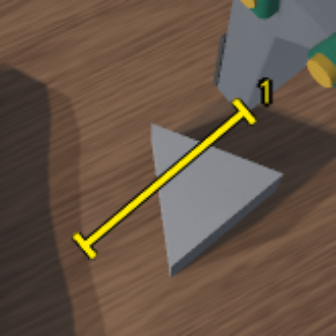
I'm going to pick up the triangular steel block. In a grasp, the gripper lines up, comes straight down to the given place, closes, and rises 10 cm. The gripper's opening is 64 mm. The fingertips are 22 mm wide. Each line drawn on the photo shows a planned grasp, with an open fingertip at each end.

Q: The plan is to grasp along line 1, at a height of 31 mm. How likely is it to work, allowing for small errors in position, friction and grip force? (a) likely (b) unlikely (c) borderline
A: b
